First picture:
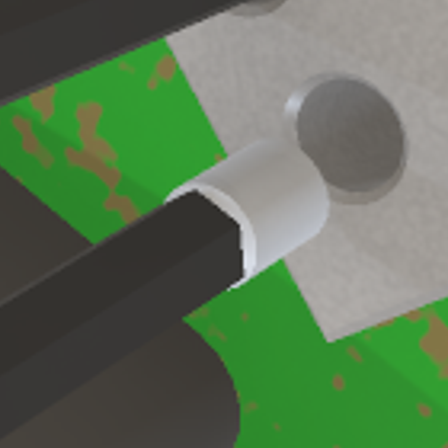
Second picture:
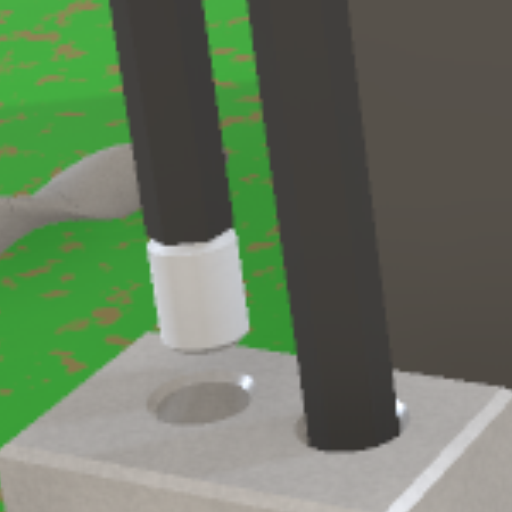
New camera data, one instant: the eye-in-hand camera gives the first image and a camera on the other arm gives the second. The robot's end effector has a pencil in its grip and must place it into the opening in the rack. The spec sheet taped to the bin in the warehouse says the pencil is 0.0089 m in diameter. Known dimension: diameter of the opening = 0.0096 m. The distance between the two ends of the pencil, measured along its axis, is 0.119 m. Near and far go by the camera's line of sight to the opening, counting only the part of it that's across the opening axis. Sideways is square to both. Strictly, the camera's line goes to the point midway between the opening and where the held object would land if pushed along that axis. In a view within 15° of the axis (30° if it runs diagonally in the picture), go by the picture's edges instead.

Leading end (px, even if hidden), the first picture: x=287, y=186
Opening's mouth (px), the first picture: x=343, y=138
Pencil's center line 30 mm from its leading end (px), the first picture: x=51, y=335
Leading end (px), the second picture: x=206, y=341
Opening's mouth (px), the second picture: x=202, y=397
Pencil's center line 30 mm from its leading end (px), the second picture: x=163, y=55
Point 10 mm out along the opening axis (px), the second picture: x=187, y=308
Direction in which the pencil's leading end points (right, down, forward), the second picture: [0.10, 0.94, 0.34]
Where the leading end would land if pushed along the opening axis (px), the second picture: x=212, y=376
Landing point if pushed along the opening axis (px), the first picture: x=313, y=172
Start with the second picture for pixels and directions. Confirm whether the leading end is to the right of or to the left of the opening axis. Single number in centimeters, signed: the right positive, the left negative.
0.13
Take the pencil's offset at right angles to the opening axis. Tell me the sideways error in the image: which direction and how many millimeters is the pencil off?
Right, 1.3 mm
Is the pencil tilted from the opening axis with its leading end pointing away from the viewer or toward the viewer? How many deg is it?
Toward, 4.9 deg
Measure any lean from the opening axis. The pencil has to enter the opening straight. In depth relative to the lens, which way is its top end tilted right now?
Away from the lens
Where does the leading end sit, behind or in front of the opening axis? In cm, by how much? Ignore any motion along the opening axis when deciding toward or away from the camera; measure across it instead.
Behind, 0.41 cm
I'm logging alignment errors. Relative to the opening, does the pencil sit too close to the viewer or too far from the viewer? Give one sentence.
It sits too far from the viewer.
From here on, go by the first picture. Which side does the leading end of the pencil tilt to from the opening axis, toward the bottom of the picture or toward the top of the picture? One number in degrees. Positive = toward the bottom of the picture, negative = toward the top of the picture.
-2.3
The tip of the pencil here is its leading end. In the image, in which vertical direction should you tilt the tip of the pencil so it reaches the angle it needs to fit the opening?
Down
